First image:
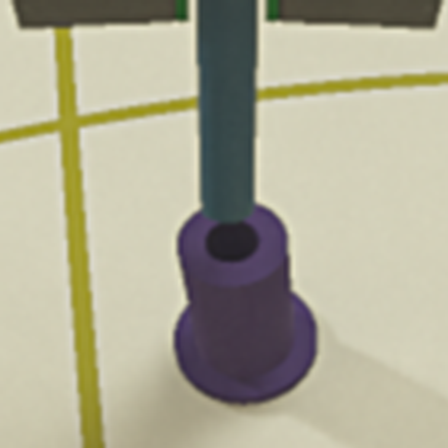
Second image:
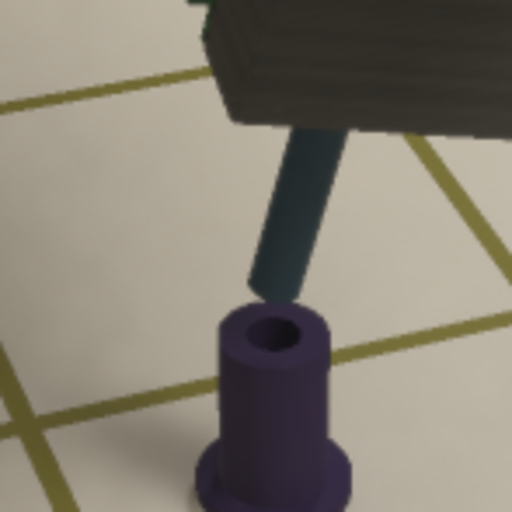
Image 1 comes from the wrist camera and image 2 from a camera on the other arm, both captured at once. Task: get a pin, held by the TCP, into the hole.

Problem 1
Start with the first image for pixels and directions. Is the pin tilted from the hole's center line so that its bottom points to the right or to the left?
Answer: left
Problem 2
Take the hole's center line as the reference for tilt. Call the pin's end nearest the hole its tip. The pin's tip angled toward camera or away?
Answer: toward
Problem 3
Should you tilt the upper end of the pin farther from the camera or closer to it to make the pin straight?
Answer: closer
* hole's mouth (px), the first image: (232, 241)
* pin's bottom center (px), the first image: (227, 205)
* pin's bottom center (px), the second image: (274, 286)
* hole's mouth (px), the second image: (273, 334)
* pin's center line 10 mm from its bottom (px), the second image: (304, 181)
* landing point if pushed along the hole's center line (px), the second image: (274, 334)
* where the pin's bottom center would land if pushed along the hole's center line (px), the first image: (232, 241)
